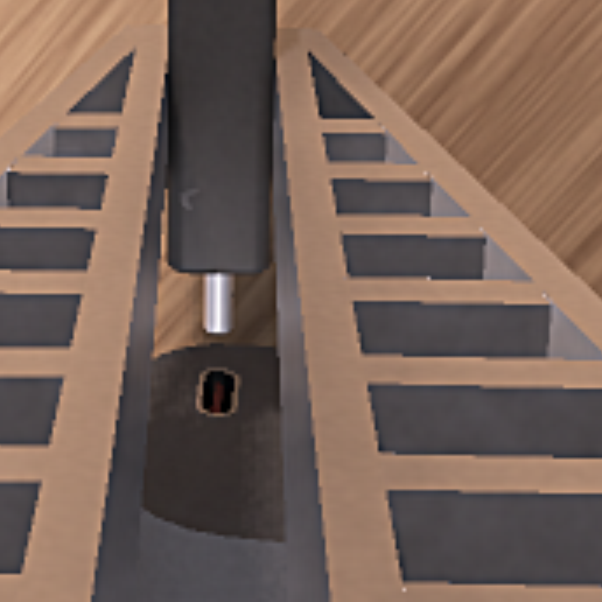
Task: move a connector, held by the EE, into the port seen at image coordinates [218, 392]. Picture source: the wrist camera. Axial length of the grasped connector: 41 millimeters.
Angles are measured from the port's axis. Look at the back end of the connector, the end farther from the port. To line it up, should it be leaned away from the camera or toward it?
Away
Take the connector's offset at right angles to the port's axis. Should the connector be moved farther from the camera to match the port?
Yes
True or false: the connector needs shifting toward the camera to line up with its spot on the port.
False
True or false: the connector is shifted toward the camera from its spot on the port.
True
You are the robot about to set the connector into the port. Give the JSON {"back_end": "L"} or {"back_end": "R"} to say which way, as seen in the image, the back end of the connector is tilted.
{"back_end": "L"}
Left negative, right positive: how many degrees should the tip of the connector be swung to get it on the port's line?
-3.7°
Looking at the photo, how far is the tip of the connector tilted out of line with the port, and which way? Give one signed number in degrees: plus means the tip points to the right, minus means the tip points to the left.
3.7°
